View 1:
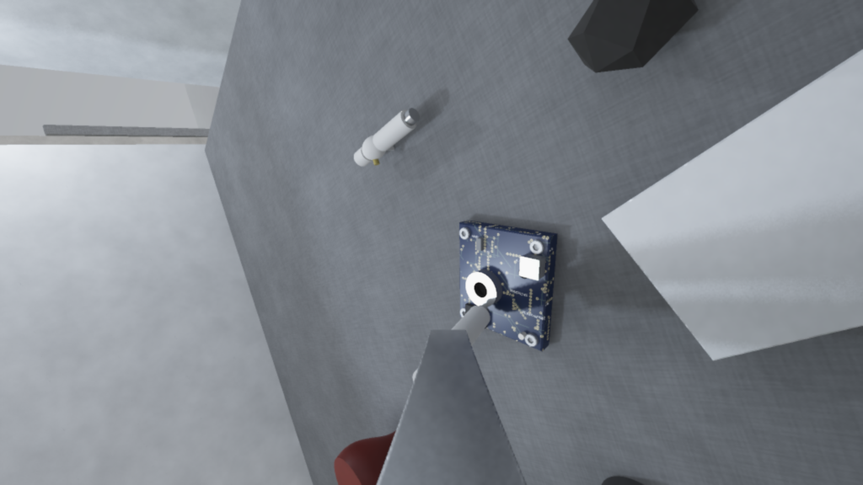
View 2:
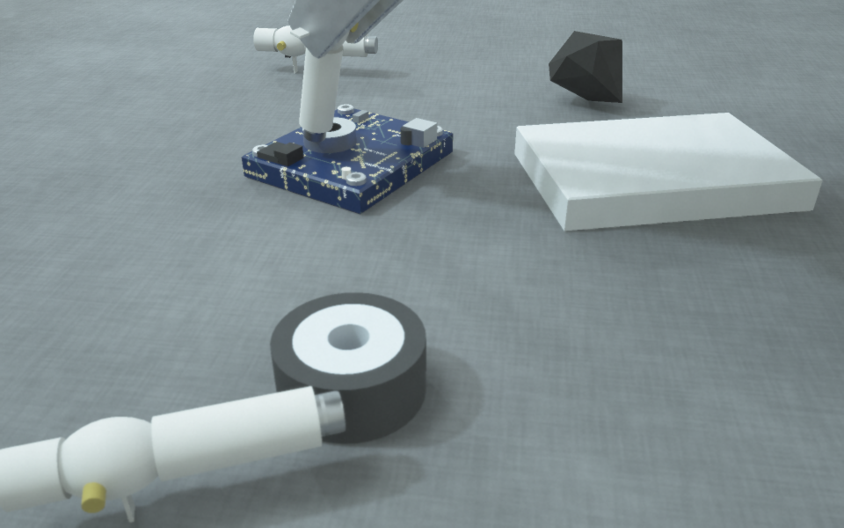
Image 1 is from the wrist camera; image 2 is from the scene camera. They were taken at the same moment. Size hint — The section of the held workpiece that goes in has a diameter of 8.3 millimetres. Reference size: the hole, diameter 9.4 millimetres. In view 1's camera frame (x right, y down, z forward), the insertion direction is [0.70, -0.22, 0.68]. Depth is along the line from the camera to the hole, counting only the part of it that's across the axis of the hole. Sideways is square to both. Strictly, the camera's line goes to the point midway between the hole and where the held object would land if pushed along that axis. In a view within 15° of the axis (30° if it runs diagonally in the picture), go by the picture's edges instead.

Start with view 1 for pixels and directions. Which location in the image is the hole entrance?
(480, 289)
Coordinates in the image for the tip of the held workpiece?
(483, 311)
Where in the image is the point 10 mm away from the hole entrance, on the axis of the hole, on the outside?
(469, 295)
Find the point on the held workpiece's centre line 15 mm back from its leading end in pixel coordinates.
(472, 324)
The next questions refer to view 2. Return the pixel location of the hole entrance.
(329, 127)
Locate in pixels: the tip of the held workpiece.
(314, 136)
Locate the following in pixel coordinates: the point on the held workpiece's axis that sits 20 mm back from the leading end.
(320, 87)
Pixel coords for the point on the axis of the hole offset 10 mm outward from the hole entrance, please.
(327, 101)
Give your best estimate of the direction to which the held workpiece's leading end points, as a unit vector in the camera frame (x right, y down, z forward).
[-0.19, 0.74, 0.65]
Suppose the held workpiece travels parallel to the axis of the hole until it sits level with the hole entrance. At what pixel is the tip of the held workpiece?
(314, 139)
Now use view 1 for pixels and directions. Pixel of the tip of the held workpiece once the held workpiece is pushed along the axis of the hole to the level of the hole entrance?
(484, 310)
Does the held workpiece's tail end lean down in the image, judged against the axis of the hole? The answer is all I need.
Yes
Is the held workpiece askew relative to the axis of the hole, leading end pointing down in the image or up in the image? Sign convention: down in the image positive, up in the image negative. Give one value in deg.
-10.0
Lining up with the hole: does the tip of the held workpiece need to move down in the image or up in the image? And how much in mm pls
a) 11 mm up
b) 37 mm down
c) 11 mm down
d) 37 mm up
a
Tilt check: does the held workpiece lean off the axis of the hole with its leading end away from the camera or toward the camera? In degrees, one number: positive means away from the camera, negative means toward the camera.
10.2
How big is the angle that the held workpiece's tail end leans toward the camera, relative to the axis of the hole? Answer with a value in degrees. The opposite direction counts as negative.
10.2
